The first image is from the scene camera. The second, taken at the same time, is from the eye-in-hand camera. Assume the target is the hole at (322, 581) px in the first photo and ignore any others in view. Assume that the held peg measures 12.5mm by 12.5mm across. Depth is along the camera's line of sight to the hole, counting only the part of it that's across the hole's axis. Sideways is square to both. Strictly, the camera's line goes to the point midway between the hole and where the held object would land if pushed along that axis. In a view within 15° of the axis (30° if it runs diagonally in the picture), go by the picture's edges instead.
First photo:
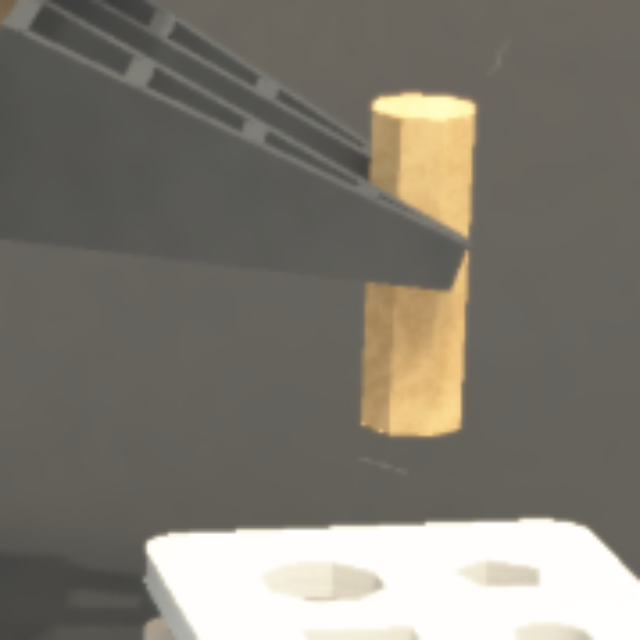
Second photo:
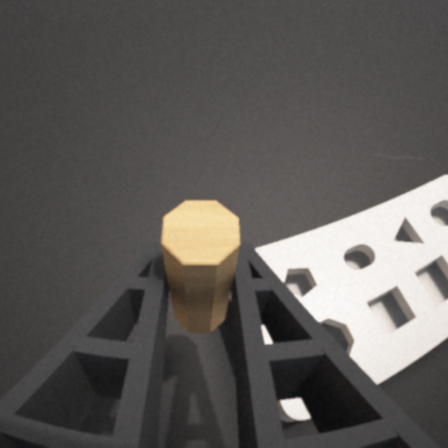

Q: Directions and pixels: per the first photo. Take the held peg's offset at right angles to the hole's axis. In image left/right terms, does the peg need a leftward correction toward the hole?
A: Yes

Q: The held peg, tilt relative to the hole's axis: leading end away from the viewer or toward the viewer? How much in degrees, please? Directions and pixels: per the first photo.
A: 0°

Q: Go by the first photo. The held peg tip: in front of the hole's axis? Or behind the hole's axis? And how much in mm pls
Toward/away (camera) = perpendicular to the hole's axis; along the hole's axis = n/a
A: Behind, 36.5 mm

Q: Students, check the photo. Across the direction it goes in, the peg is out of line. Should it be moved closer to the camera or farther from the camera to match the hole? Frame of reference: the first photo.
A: Closer
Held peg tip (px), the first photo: (410, 422)
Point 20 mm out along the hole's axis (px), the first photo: (328, 421)
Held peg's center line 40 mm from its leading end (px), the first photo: (423, 117)
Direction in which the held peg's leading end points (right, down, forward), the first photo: [-0.01, 0.97, 0.26]
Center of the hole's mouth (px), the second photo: (329, 341)
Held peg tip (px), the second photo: (199, 311)
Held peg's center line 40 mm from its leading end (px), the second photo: (200, 234)
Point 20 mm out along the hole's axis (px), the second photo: (355, 320)
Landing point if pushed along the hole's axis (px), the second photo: (199, 321)
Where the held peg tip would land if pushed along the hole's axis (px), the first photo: (407, 492)
